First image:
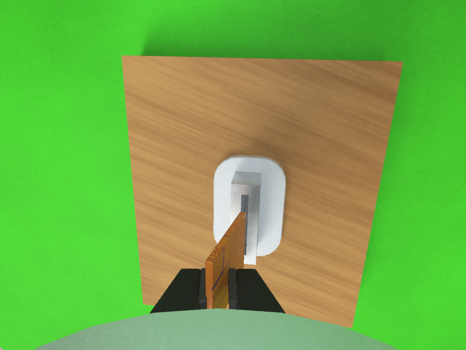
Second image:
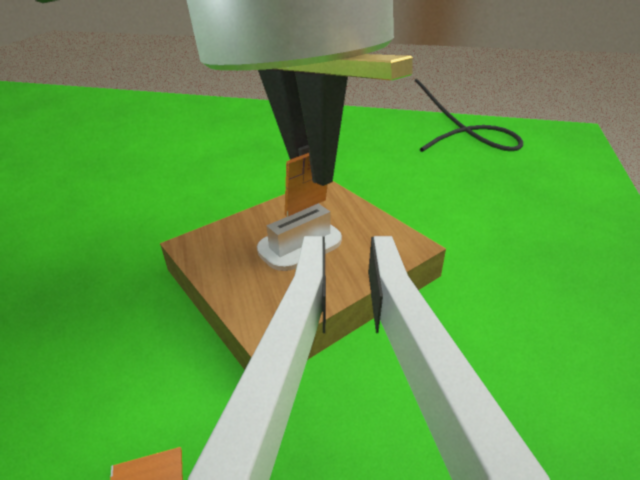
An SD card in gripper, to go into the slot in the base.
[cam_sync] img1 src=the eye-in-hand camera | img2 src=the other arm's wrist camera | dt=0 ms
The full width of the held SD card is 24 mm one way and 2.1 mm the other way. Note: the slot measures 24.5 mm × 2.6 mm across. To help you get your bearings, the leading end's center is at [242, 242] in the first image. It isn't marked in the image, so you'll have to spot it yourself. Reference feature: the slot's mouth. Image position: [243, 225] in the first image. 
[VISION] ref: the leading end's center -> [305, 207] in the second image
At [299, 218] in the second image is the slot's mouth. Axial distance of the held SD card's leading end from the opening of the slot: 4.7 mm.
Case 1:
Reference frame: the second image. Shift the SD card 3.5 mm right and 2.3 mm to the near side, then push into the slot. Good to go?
Not yet. That move goes the wrong way. Swing the SD card's rear end 5.5° left and 9.3° to the far side, pivoting on its leading end. Move the SD card 3.5 mm left and 2.3 mm to the near side. Then push it straight in.
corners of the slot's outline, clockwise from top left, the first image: [241, 194], [248, 195], [246, 255], [239, 254]
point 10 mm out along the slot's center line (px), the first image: [241, 240]
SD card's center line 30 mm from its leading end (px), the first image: [211, 295]
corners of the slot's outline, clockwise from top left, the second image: [277, 226], [317, 208], [320, 211], [280, 228]
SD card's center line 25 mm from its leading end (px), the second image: [308, 166]
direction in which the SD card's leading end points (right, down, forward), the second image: [-0.08, 0.70, 0.71]
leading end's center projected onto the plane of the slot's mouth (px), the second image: [305, 215]
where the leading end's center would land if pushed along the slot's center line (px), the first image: [243, 236]
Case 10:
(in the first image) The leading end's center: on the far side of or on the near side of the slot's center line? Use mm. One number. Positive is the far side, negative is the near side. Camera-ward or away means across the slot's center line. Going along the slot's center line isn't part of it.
+4.2
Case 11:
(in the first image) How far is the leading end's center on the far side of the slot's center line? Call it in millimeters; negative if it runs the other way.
+4.2
